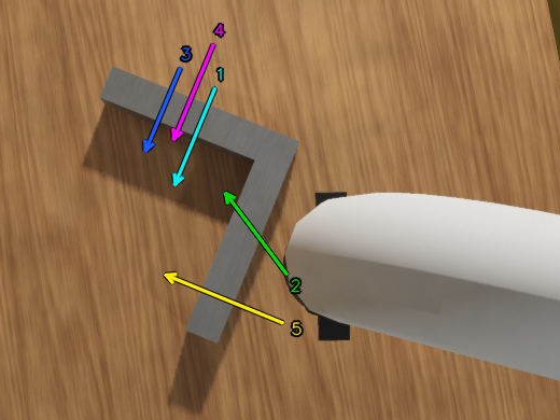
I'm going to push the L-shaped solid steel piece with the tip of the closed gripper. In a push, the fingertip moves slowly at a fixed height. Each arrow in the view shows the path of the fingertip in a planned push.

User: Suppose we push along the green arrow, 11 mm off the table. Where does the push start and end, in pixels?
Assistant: From [286, 274] to [225, 193]

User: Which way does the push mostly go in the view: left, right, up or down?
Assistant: up

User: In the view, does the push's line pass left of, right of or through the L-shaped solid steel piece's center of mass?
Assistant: Through it

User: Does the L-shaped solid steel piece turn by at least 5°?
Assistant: No.
